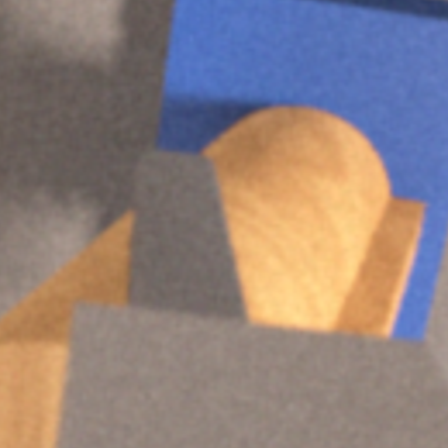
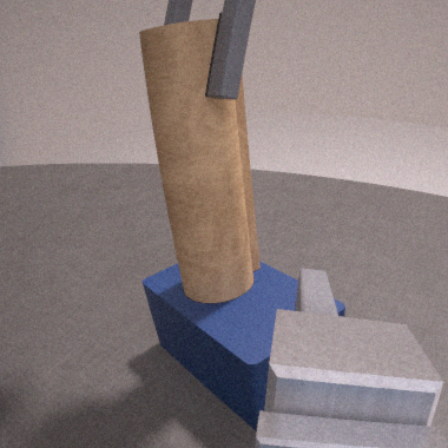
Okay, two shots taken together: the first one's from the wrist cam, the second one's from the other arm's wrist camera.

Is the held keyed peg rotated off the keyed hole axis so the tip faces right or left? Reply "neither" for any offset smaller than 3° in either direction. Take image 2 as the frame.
neither
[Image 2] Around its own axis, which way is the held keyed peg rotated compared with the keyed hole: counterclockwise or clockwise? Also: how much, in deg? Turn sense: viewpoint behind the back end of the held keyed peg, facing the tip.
0°
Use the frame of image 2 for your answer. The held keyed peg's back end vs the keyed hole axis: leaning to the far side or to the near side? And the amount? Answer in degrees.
0°
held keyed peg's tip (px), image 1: [292, 202]
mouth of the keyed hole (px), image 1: [292, 202]
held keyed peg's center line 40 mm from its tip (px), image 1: [253, 254]
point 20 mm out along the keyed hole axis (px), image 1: [274, 226]
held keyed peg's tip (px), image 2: [218, 283]
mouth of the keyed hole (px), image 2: [218, 283]
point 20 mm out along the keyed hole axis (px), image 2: [213, 252]
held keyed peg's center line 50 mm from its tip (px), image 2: [205, 202]
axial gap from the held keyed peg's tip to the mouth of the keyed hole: 0.2 mm
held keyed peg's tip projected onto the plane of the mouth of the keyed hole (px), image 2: [218, 283]
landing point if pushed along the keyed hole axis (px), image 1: [292, 202]
